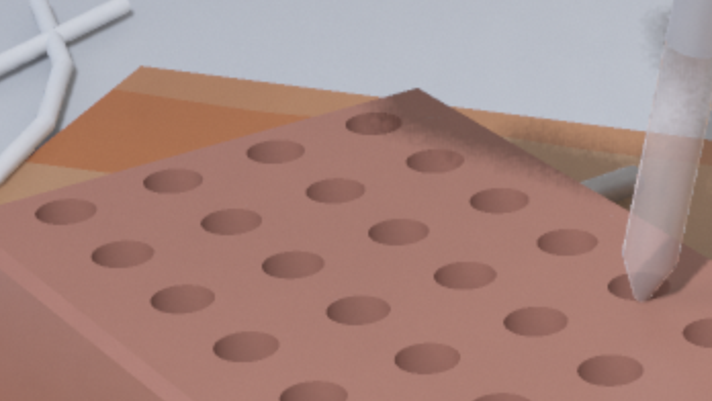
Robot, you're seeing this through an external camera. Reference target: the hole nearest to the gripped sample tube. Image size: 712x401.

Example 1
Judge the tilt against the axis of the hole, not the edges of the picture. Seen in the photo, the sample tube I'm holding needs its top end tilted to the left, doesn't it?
Yes

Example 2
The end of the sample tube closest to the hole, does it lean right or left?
It leans left.

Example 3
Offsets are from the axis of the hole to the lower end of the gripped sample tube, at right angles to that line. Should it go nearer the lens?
No

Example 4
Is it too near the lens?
Yes

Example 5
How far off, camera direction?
5.1 mm too close to the camera.

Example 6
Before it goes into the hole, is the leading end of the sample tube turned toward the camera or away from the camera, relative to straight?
away

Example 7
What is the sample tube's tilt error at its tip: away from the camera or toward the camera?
The tip is off by 8° away from the camera.
